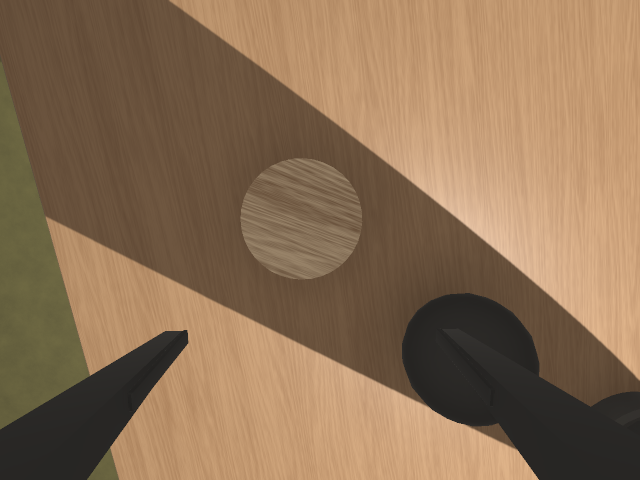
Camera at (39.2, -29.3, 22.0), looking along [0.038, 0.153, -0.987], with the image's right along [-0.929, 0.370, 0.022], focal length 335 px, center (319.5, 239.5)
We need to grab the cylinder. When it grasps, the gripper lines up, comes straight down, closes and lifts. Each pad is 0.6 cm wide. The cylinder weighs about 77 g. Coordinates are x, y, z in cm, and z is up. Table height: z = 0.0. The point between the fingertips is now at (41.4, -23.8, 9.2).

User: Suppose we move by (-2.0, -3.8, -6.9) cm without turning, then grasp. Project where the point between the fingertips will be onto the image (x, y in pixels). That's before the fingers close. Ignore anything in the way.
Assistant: (319, 216)

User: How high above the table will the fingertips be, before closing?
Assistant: 2.3 cm

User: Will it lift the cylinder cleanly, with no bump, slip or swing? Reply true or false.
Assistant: true

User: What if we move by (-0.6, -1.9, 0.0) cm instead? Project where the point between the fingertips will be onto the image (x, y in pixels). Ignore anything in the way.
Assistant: (308, 287)

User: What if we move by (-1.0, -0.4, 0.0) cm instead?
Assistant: (331, 319)

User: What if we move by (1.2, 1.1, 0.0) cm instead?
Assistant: (296, 368)

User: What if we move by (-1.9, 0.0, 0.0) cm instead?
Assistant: (357, 318)
